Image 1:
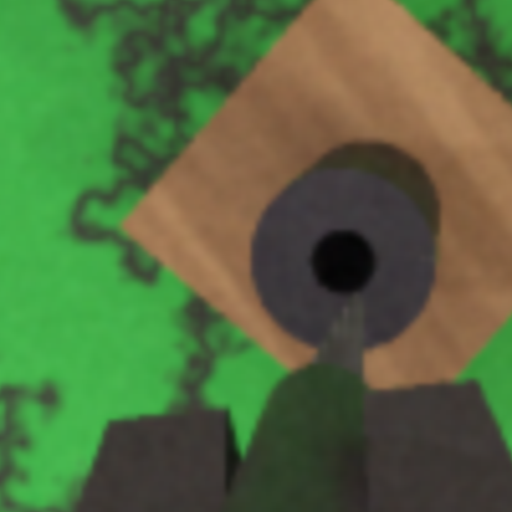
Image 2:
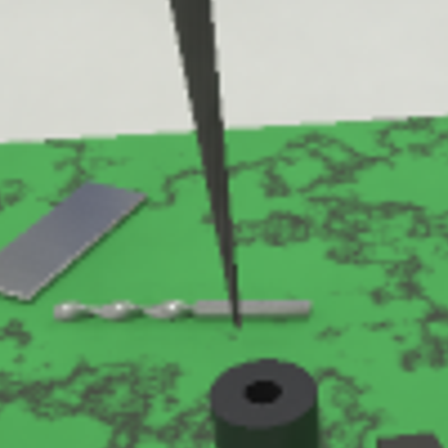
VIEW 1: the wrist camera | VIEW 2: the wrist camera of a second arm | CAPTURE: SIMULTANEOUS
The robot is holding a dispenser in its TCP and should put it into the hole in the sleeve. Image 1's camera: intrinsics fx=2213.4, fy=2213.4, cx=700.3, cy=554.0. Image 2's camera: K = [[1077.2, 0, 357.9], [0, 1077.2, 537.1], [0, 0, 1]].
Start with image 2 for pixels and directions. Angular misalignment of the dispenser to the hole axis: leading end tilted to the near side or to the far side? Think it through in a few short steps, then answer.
If it were straight, the dispenser would be seen about 55° from end-on
It's seen about 57° from end-on
Its rear end leans 57 - 55 = 2° to the far side, so its leading end points to the near side
Final answer: Near side

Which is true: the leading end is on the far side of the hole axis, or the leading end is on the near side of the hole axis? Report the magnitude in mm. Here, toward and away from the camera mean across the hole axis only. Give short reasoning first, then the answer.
Leading end at (238, 327), hole at (262, 392)
Gap along the axis ≈ 11.0 mm
Pushed straight in, it lands at (245, 389)
Its miss has a component of 4.2 px to the far side
Scale that way ≈ 4.26 px/mm
Offset = 4.2 / 4.26 = 1.0 mm
Final answer: Far side, 1.0 mm

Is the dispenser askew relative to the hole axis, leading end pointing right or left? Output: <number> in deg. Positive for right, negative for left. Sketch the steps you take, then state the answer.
Leading end at (238, 327)
30 mm back along its center line: (207, 114)
If it were straight, that would be at (213, 117)
The difference has a component of 5.5 px left
At about 8.41 px/mm, that's 5.5 / 8.41 = 0.7 mm
Its rear end leans asin(0.7 / 30) = 1° that way, so its leading end points right
Final answer: +1

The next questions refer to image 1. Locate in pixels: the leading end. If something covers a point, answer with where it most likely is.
(356, 301)

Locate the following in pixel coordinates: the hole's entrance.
(343, 262)

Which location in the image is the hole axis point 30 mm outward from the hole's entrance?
(322, 301)

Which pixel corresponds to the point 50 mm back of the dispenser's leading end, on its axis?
(322, 425)

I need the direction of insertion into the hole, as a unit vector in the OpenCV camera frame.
[-0.11, -0.22, 0.97]

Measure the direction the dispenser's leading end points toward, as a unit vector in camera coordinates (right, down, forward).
[-0.11, -0.26, 0.96]

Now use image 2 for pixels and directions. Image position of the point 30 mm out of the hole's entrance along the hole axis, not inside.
(242, 204)

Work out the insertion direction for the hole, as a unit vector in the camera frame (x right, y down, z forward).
[0.02, 0.69, 0.72]

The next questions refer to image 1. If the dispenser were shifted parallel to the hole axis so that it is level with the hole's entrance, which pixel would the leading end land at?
(361, 286)

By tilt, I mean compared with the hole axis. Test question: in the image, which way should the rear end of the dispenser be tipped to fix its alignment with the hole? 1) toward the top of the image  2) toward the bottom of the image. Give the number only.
1
